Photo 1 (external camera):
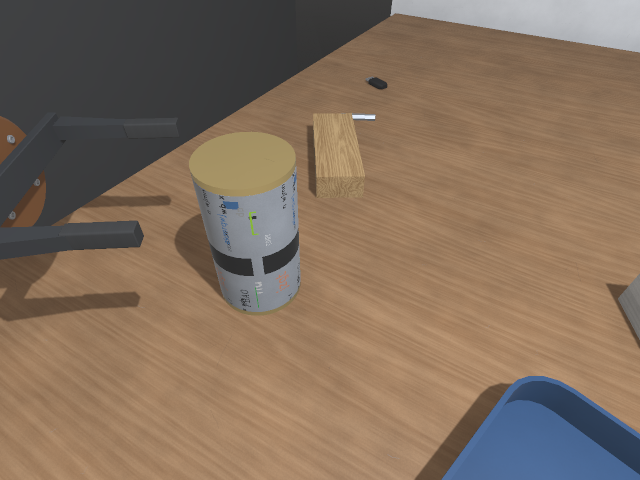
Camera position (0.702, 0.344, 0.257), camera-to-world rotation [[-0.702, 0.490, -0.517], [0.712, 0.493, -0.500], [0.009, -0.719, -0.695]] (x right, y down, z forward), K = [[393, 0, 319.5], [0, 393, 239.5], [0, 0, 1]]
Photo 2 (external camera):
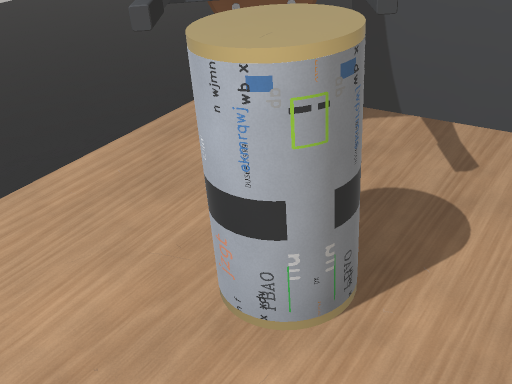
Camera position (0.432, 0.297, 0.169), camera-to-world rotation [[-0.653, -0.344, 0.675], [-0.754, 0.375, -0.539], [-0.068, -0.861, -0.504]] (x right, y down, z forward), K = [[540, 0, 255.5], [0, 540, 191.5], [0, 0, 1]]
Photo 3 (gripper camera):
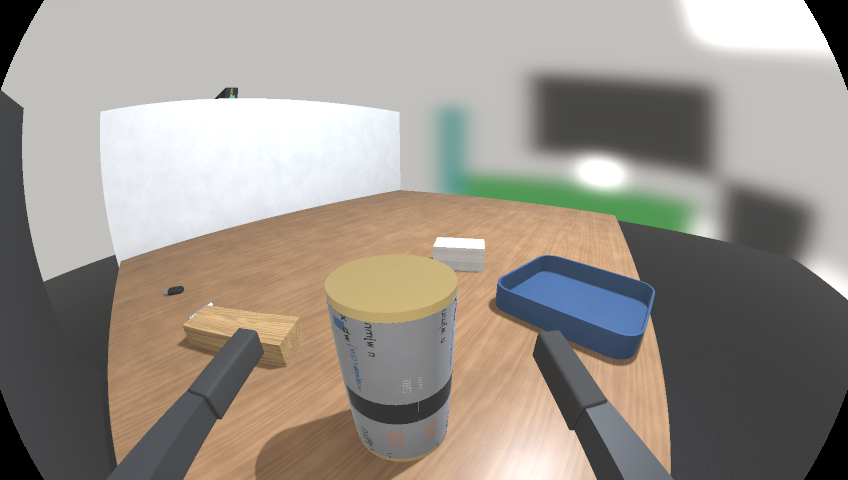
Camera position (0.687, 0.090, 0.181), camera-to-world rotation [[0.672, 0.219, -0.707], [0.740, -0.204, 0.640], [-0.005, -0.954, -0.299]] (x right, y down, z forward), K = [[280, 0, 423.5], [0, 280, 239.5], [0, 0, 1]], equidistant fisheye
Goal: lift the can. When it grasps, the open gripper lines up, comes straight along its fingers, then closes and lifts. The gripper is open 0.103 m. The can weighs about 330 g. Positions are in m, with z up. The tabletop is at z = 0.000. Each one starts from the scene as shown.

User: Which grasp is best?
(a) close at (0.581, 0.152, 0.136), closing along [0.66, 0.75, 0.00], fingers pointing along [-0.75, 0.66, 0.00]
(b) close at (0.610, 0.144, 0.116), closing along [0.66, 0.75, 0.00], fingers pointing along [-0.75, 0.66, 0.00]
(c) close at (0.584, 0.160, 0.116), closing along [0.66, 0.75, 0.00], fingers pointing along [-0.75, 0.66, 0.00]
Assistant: (c)

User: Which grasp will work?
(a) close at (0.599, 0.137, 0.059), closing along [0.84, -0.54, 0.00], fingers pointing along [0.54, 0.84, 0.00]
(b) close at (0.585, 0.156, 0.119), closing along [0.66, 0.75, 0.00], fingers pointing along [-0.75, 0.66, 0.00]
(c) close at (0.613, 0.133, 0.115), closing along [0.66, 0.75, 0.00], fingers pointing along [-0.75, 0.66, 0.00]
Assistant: (b)
